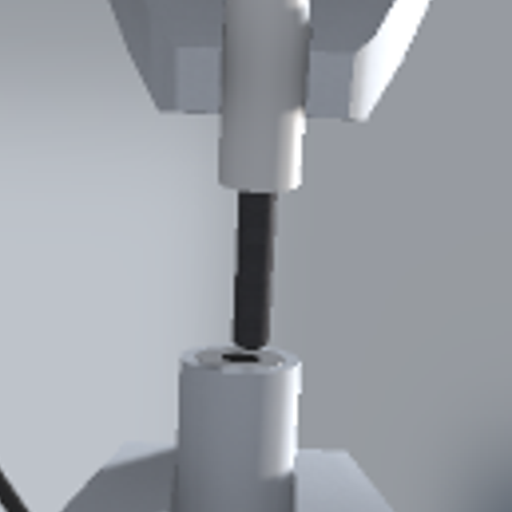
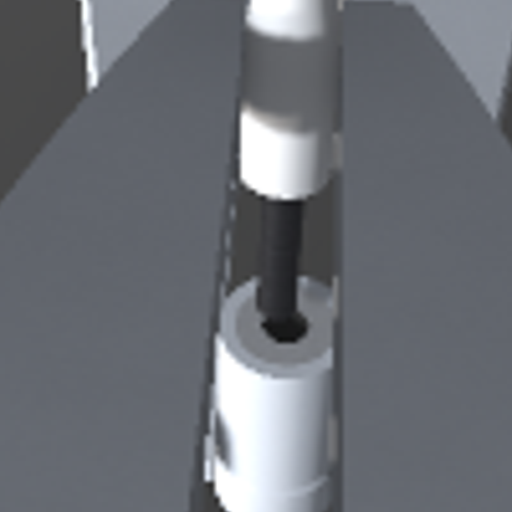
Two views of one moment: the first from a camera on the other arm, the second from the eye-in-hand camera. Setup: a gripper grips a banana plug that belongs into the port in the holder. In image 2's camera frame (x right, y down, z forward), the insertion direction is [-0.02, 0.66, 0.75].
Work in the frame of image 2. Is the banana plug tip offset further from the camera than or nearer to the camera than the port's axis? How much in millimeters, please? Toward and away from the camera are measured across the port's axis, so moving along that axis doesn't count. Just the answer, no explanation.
further, 1 mm
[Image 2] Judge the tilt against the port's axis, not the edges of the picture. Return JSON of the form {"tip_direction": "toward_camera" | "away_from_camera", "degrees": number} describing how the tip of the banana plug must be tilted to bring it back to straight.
{"tip_direction": "away_from_camera", "degrees": 7.2}
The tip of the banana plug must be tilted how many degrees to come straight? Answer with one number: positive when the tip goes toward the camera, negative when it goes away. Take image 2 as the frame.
-7.2°
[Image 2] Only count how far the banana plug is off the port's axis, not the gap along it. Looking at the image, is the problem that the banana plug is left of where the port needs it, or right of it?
It's left of it.
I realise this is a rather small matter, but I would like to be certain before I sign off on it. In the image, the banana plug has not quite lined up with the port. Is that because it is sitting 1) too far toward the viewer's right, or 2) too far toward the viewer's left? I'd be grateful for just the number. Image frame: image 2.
2
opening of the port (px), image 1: [240, 358]
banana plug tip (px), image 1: [250, 345]
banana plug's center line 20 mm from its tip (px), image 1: [259, 162]
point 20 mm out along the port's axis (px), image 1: [249, 172]
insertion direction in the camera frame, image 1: [-0.03, 0.93, 0.38]
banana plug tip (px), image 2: [276, 310]
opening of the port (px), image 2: [285, 325]
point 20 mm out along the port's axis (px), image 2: [295, 187]
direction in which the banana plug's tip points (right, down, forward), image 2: [-0.03, 0.75, 0.66]
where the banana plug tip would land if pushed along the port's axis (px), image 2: [275, 320]
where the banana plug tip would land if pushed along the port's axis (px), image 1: [249, 359]
